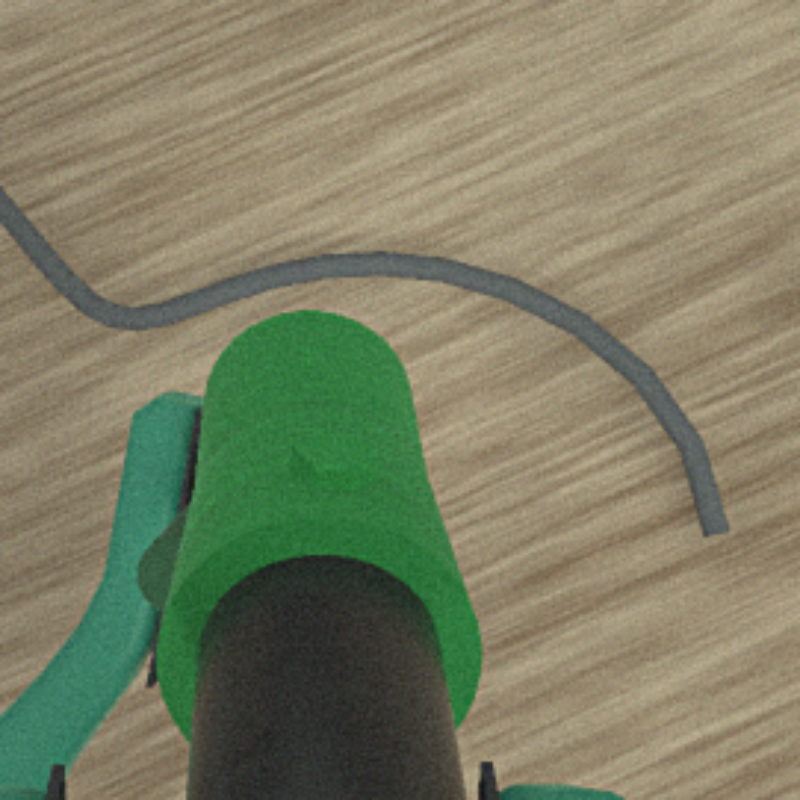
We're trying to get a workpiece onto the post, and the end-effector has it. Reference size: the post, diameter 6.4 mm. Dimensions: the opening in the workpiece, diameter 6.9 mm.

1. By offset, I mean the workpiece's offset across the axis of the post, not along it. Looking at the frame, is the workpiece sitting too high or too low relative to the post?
Too high
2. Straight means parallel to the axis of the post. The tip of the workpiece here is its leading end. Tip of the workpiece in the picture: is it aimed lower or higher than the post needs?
higher
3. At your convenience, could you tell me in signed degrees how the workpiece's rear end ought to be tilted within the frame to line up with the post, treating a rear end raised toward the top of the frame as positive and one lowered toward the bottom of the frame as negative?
+14°
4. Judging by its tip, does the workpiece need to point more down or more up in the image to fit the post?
down
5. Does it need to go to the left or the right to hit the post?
left
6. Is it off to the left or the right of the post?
right
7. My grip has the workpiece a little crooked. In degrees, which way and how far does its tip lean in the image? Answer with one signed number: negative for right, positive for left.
12°
